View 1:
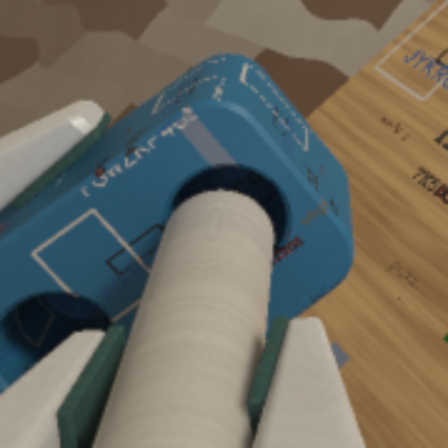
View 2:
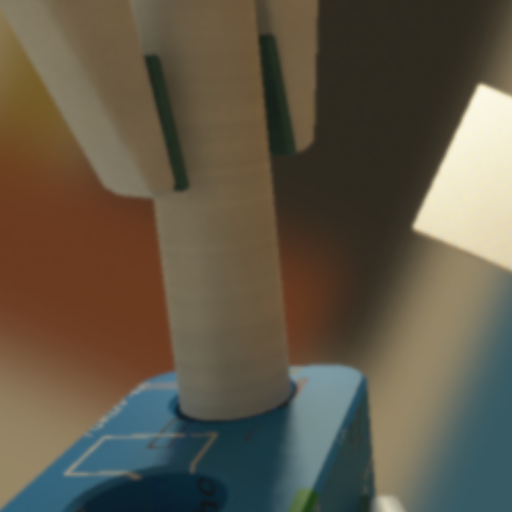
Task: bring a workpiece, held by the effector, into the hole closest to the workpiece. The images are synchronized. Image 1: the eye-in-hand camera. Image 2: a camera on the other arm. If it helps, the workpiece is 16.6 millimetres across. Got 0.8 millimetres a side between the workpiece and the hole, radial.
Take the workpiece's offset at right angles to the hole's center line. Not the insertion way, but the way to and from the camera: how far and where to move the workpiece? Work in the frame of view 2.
2.8 mm farther from the camera
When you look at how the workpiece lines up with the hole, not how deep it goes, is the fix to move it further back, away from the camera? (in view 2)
Yes
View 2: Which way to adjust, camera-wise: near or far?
Far.
